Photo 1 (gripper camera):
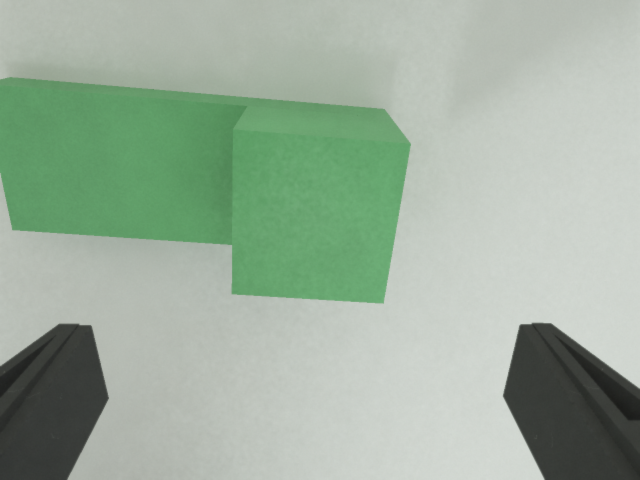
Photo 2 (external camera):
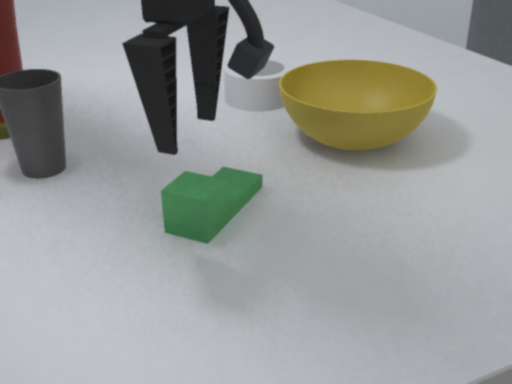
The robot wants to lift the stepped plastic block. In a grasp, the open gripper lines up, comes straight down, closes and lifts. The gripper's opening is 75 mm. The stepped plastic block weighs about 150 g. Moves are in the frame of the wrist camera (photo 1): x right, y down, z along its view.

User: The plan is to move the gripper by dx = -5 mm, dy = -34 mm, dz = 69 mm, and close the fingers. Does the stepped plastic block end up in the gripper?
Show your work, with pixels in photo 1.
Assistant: Open fingertips: (184, 204) and (412, 205)
Their height above the table: 23 mm
Way in: clear.
The fingers overlap it by 25 mm from their tips.
Width at the pads: 46 mm
Once gripped, the pads press on it head-on.
Weight: about 150 g
Center of mass: (244, 182), 23 mm horizontally from the middle of where it's gripped
The pads can hold that.
Answer: Yes

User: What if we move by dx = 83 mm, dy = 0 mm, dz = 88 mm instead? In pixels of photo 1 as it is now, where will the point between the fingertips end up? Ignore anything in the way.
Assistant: (538, 300)

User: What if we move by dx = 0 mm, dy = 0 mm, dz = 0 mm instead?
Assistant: (307, 361)
